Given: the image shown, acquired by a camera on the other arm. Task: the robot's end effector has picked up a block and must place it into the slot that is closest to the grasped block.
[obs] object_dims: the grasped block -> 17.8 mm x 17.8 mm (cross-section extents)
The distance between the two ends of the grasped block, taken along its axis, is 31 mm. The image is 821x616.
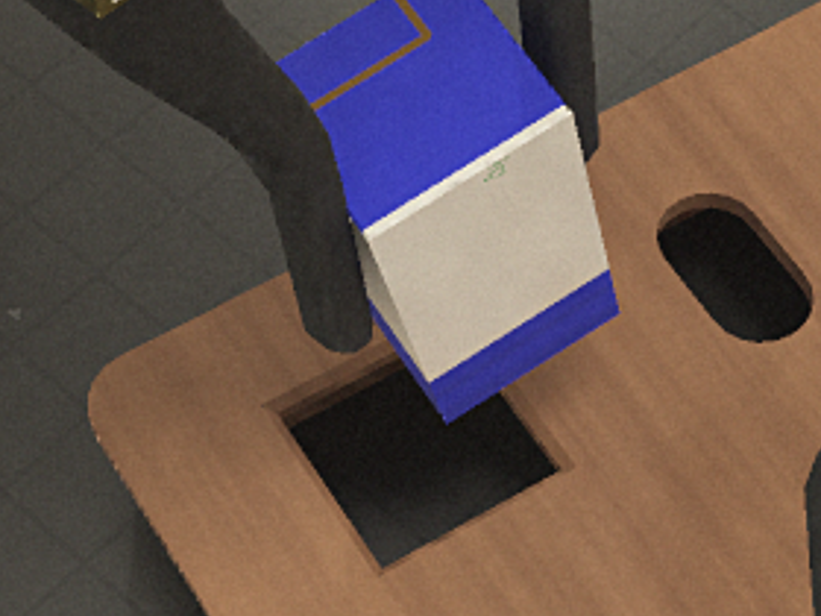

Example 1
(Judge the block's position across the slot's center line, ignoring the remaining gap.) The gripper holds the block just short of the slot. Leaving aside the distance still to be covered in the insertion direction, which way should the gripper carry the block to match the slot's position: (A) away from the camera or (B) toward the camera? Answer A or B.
B
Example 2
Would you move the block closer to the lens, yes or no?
Yes
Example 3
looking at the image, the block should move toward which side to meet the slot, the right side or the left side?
the left side
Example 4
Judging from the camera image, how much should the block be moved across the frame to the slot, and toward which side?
6 mm toward the left
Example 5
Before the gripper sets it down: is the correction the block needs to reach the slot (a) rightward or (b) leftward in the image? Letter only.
b
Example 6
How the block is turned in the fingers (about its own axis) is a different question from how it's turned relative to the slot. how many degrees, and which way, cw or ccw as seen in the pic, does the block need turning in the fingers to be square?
14° ccw
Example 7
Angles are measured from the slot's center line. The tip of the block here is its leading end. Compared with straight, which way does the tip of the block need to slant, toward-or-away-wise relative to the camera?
Toward the camera
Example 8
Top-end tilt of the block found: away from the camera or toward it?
The top end is tilted 4° toward the camera.
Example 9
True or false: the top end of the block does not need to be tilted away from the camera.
False
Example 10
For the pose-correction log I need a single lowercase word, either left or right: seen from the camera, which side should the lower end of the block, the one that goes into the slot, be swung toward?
left
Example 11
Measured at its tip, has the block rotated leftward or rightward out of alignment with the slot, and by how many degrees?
Rightward, 9°
